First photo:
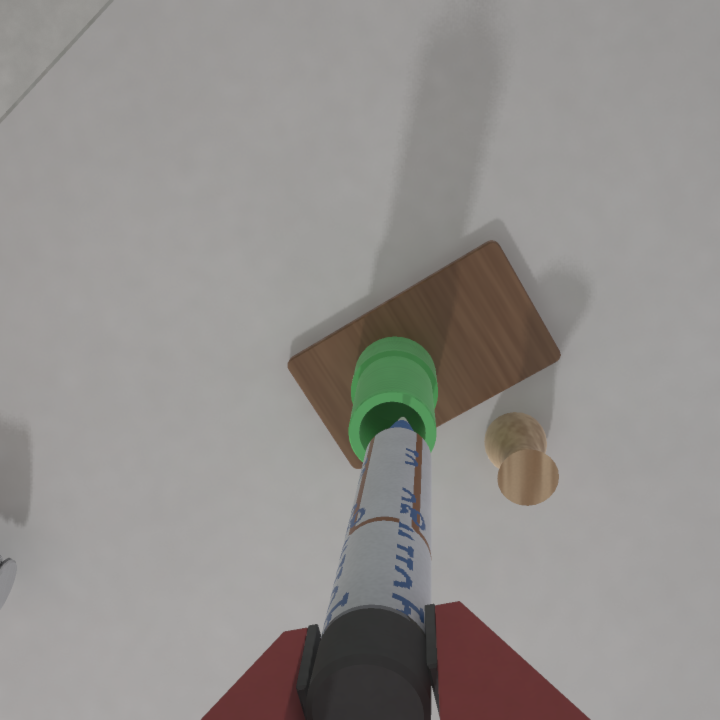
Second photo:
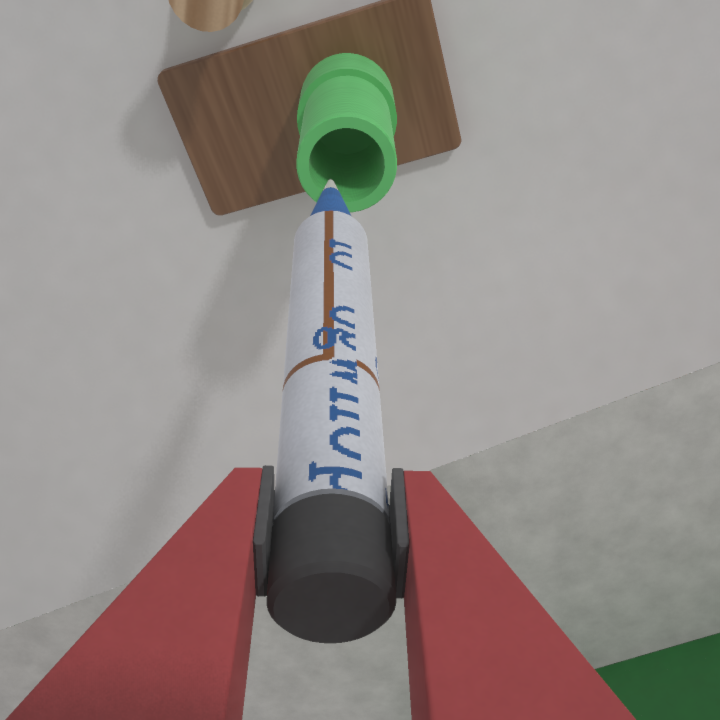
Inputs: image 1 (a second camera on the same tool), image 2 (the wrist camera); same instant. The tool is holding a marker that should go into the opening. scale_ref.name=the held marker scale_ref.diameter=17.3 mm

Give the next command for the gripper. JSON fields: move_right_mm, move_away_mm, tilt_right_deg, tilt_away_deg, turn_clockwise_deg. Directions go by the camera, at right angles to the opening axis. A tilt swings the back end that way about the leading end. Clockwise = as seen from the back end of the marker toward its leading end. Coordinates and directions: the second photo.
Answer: {"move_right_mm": 4.2, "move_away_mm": -4.2, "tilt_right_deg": -1, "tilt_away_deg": -3, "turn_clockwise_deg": 0}
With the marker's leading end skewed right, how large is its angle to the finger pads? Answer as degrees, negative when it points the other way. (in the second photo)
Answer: -1.1
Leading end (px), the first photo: x=402, y=419
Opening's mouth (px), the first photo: x=392, y=433
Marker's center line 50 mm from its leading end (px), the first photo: x=395, y=480
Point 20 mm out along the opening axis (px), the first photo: x=391, y=458
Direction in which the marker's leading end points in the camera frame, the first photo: [0.09, -0.23, 0.97]
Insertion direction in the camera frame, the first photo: [0.06, -0.27, 0.96]
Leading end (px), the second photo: x=330, y=182
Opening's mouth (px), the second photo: x=346, y=165
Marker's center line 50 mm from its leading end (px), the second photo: x=330, y=277
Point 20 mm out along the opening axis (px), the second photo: x=346, y=194
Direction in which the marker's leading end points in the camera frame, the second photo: [-0.03, -0.60, 0.80]
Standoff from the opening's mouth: 2 mm
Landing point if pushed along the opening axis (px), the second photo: x=330, y=180
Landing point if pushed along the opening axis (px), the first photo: x=402, y=417
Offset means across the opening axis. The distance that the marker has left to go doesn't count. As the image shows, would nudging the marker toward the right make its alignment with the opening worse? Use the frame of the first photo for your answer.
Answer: Yes
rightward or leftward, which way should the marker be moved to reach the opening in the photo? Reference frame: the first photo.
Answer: leftward
